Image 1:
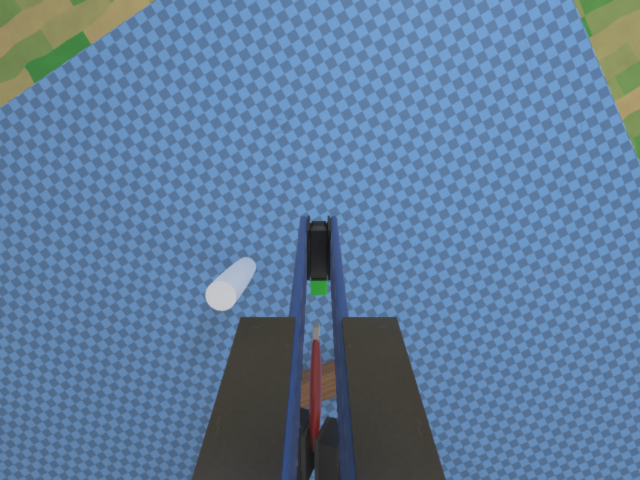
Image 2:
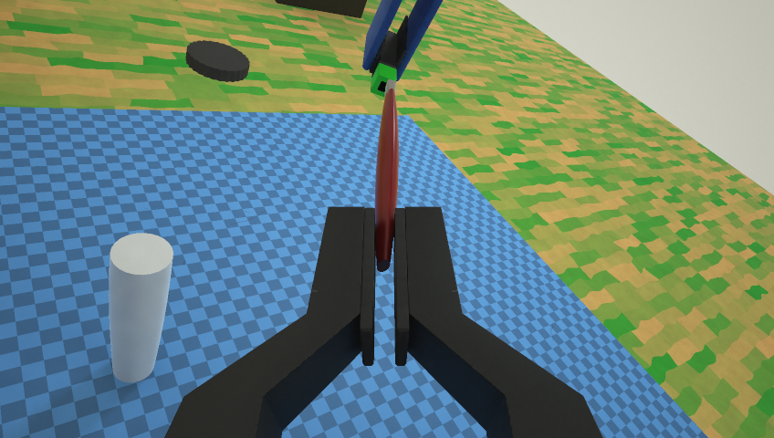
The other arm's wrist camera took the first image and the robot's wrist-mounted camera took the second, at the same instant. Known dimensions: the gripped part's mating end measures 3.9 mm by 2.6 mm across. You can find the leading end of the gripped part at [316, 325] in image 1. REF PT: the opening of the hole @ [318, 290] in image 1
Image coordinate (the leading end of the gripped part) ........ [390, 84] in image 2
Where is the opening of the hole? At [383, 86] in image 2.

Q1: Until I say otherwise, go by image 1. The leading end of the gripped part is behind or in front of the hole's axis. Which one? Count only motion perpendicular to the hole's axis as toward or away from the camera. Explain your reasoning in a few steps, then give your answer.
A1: Image 1: tip at [316, 325], hole at [318, 290]
Image 2: tip at [390, 84], hole at [383, 86]
Let g be the gap along the axis, d the offset away from image 1's camera, and s the offset to the right in image 1
s ≈ -1.1 mm
In image 1 it looks 14.7 mm out along the axis: 0.86 g - 0.52 d = 14.7
In image 2 it looks -0.9 mm out along the axis: 0.61 g + 0.75 d + 0.26 s = -0.9
Solving: g = 11.1 mm, d = -9.9 mm
=> In front
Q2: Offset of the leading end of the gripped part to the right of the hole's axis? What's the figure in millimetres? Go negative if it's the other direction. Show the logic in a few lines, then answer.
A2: Tip at [316, 325], hole at [318, 290]
Gap along the axis ≈ 11.1 mm
Pushed straight in, it lands at [316, 302]
Its miss has a component of 2.6 px to the left
Scale that way ≈ 2.36 px/mm
Offset = 2.6 / 2.36 = 1.1 mm
=> -1.1
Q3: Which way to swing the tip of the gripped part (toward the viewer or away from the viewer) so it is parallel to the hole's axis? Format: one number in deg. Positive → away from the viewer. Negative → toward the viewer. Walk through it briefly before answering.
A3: Tip at [316, 325]
50 mm back along its center line: [315, 414]
If it were straight, that would be at [316, 410]
The difference has a component of 4.2 px toward the viewer
At about 1.73 px/mm, that's 4.2 / 1.73 = 2.4 mm
Its rear end leans asin(2.4 / 50) = 3° that way, so its tip points away from the viewer
=> -3
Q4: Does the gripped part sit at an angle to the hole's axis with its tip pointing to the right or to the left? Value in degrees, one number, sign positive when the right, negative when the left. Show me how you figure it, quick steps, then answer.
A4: Tip at [316, 325]
50 mm back along its center line: [315, 414]
If it were straight, that would be at [316, 410]
The difference has a component of 1.3 px to the left
At about 2.09 px/mm, that's 1.3 / 2.09 = 0.6 mm
Its rear end leans asin(0.6 / 50) = 1° that way, so its tip points to the right
=> 1
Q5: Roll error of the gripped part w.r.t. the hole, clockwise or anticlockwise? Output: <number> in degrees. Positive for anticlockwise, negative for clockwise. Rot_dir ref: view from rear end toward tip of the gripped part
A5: 6
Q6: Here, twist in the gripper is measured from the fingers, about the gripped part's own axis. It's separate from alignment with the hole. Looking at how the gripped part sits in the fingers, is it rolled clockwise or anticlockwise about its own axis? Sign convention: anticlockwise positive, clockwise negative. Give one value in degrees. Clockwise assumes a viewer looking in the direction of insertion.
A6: -16
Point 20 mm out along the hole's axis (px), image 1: [318, 327]
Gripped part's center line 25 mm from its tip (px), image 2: [388, 134]
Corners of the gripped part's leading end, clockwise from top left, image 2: [388, 78], [395, 80], [392, 90], [384, 88]
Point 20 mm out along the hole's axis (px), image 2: [380, 124]
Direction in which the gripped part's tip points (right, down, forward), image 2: [0.02, -0.77, 0.64]
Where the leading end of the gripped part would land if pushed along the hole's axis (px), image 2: [391, 64]
